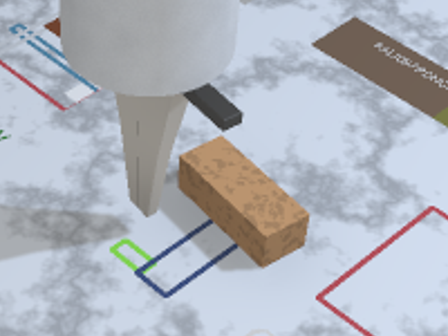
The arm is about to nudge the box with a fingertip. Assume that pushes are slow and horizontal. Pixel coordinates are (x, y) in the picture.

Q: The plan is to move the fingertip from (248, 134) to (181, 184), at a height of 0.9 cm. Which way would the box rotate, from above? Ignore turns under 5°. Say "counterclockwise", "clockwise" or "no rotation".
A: counterclockwise
